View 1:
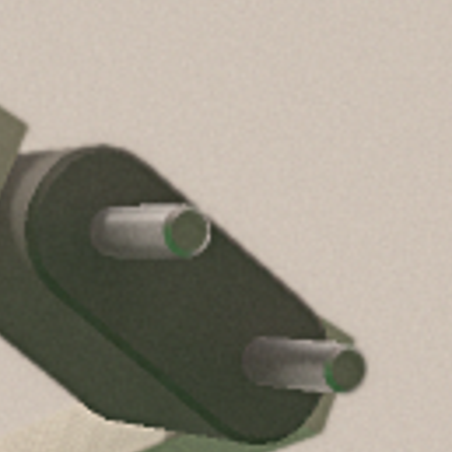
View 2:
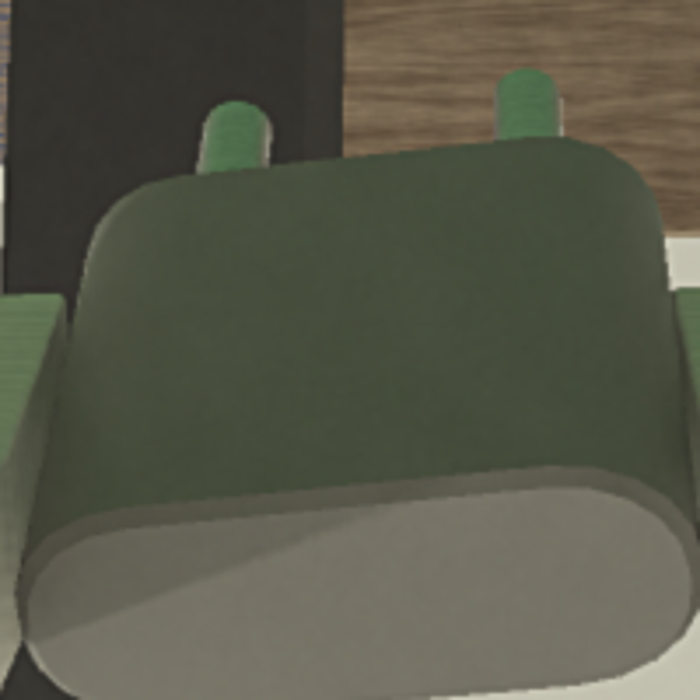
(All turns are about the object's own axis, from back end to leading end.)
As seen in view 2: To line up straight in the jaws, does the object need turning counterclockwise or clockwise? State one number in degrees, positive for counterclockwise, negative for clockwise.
-7
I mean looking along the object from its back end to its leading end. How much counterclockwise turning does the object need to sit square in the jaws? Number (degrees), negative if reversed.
-7
